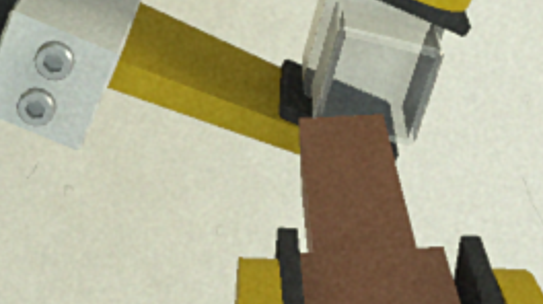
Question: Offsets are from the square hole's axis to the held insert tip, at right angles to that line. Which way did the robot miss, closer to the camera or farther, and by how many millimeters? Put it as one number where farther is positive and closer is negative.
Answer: +6 mm
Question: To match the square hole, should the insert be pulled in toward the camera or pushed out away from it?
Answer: Pulled in
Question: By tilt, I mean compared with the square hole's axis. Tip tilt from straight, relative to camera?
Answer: 2° toward the camera.
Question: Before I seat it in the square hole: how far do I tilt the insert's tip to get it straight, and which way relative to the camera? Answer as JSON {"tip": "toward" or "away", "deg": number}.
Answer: {"tip": "away", "deg": 2}
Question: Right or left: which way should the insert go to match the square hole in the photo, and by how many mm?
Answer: Right, 6 mm
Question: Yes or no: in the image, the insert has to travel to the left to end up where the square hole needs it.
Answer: No
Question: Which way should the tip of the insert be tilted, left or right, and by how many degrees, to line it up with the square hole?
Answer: Right, 3 degrees
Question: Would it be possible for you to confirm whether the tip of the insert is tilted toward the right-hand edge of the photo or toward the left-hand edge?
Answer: It is tilted toward the left-hand edge.
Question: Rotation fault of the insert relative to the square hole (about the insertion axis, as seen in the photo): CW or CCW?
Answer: CCW
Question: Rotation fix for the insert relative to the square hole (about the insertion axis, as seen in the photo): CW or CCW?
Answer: CW
